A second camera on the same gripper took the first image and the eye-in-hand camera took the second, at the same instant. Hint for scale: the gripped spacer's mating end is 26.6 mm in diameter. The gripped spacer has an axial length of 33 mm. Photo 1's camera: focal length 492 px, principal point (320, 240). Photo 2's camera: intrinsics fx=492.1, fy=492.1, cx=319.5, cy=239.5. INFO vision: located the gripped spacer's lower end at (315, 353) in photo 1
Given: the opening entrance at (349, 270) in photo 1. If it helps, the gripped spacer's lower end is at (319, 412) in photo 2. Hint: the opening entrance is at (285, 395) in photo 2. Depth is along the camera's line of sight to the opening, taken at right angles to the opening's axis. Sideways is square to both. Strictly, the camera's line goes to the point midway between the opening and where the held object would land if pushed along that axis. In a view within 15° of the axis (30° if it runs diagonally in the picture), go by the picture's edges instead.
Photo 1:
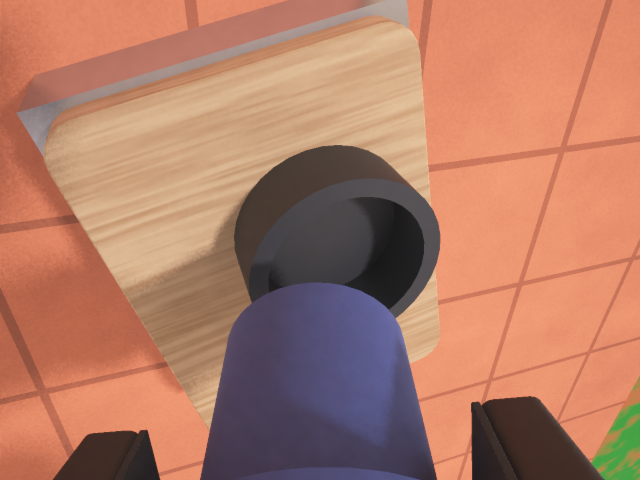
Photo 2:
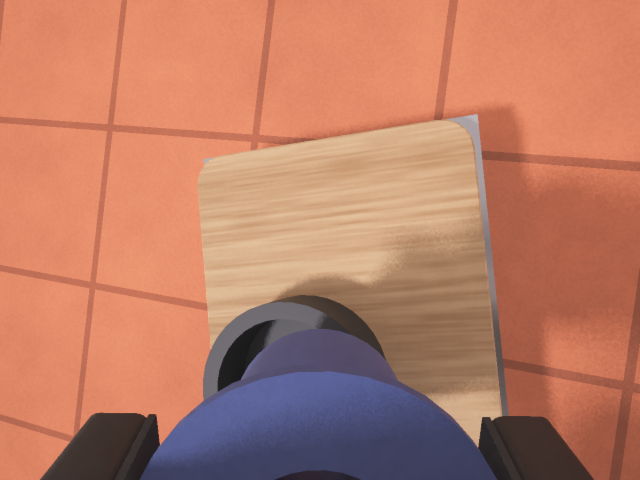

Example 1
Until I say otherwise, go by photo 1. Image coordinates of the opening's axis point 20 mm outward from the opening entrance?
(401, 353)
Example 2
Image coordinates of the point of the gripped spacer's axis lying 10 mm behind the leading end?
(316, 407)
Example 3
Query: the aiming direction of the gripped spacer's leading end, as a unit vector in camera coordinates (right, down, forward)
[-0.02, -0.52, 0.85]
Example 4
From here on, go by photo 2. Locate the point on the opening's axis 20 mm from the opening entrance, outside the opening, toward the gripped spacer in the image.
(237, 434)
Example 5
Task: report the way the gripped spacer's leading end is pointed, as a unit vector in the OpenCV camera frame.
[0.00, -0.08, 1.00]
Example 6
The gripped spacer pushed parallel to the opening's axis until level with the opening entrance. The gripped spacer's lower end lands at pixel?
(340, 388)
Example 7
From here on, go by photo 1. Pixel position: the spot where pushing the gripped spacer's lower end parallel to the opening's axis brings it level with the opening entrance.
(291, 298)
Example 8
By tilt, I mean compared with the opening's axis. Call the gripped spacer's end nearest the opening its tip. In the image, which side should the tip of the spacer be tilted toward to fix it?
Left
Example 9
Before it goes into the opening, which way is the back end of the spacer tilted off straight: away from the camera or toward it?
The back end is tilted 9° toward the camera.
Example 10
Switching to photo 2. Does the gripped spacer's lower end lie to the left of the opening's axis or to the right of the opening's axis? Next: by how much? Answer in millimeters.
10.8 mm right
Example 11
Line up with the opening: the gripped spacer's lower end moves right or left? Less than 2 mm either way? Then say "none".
left
